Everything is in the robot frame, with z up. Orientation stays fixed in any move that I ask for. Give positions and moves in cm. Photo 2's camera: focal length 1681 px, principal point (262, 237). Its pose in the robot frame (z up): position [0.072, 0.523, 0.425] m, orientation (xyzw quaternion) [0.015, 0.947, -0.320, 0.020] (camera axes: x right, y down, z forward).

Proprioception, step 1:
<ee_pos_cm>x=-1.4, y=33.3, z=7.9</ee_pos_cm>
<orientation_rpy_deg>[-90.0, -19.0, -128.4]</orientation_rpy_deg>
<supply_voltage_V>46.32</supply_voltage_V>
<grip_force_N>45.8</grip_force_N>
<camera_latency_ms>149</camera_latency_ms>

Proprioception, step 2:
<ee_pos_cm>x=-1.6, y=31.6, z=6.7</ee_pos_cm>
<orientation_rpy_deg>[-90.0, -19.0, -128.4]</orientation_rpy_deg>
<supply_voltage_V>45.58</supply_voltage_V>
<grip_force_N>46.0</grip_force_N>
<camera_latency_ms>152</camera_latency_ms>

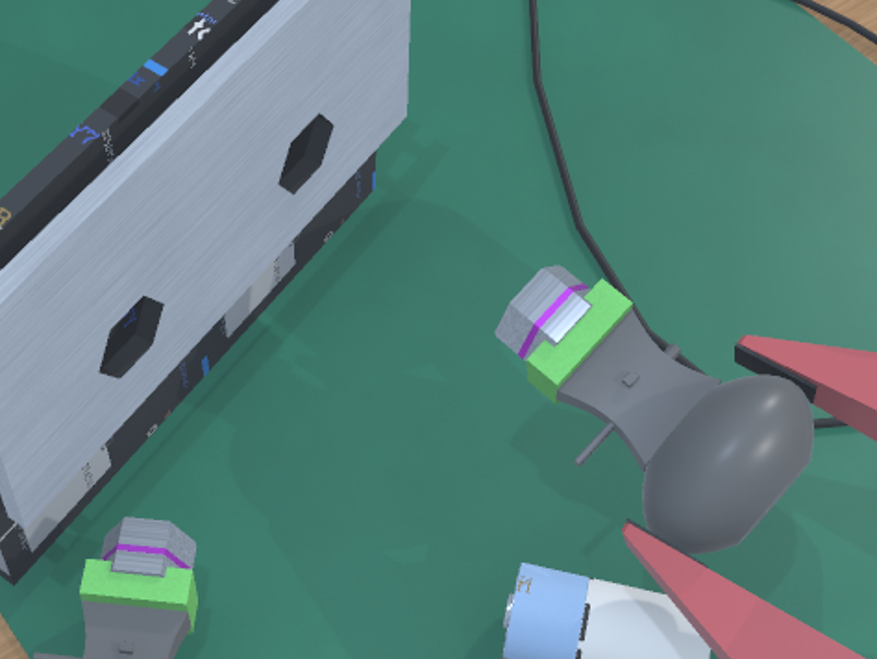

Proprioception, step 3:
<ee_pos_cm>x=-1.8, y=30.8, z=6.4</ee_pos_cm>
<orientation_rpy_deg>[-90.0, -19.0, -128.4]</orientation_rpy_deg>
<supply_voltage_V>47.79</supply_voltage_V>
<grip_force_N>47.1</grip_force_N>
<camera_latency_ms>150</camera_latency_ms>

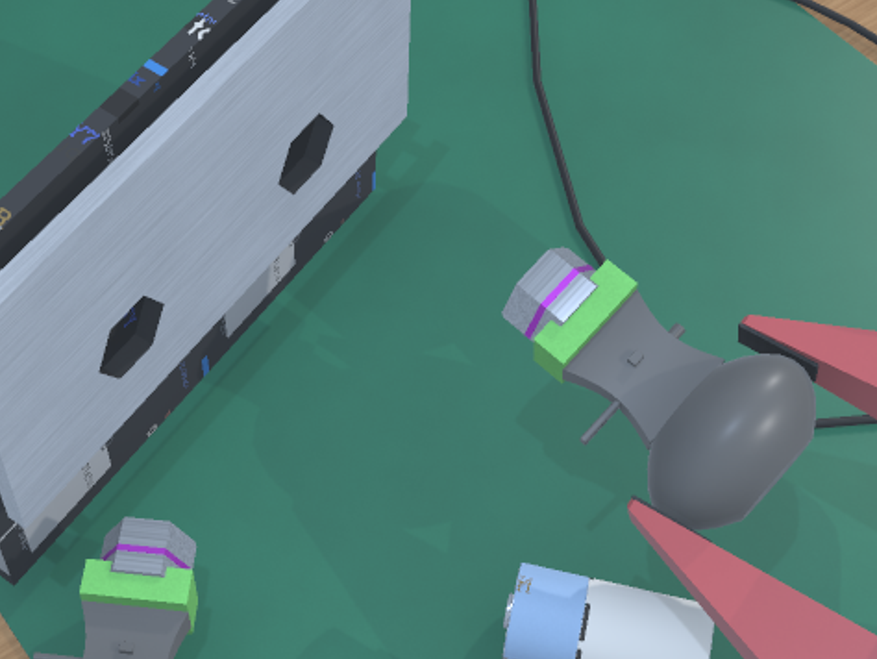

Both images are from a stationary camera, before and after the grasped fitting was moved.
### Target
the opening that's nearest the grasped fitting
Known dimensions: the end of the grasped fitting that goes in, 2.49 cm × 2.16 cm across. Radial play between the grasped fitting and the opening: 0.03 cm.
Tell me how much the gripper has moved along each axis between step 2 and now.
x=-0.2, y=-0.8, z=-0.3
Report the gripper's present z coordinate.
6.4
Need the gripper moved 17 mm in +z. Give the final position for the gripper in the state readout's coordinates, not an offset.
x=-1.8, y=30.8, z=8.1
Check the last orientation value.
[-90.0, -19.0, -128.4]
